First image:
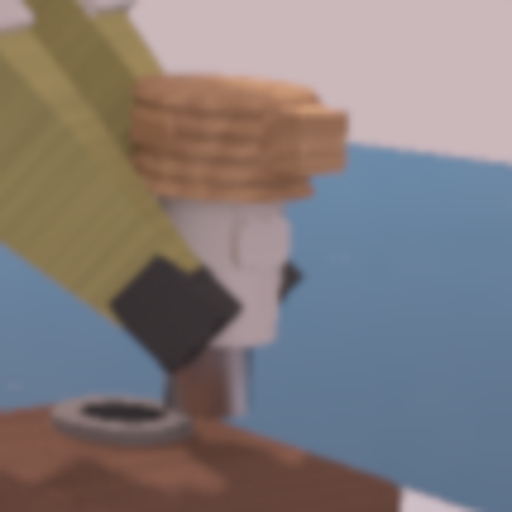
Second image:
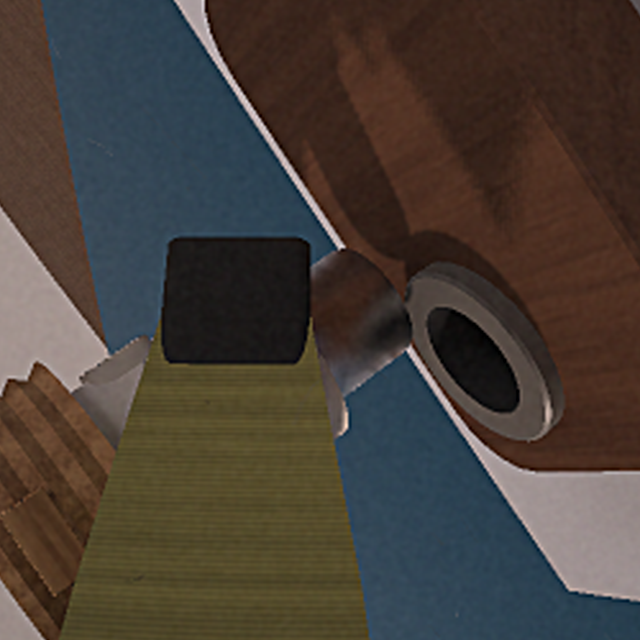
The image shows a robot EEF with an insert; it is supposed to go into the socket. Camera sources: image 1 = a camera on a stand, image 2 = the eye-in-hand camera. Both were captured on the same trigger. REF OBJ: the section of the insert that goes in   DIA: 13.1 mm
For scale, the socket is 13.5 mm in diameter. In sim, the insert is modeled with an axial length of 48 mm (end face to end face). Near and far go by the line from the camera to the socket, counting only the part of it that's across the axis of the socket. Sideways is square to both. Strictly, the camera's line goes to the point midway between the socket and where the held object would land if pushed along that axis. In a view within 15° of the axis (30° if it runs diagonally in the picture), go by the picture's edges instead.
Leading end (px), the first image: [206, 408]
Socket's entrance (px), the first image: [122, 412]
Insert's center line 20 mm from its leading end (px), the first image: [214, 276]
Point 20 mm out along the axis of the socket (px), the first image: [129, 281]
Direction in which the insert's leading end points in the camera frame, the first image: [-0.07, 0.95, 0.30]
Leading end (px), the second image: [372, 298]
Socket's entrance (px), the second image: [472, 361]
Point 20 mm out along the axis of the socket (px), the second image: [322, 478]
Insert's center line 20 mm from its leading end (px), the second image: [223, 405]
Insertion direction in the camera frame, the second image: [0.76, -0.48, 0.43]
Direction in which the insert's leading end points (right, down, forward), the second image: [0.77, -0.48, 0.43]
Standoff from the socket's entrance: 0.22 cm
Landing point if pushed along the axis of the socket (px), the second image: [387, 287]
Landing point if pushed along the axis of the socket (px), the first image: [205, 422]
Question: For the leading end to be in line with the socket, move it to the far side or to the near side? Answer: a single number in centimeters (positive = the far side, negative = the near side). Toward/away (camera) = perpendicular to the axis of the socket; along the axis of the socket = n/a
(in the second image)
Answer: -0.54
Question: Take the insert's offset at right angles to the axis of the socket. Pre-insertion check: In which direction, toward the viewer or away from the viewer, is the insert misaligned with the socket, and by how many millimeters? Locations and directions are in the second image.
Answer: Away from the viewer, 5.4 mm
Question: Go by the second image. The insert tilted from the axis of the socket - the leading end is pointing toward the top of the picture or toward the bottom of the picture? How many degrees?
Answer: 0°
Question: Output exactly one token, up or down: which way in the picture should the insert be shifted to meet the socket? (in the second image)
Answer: down
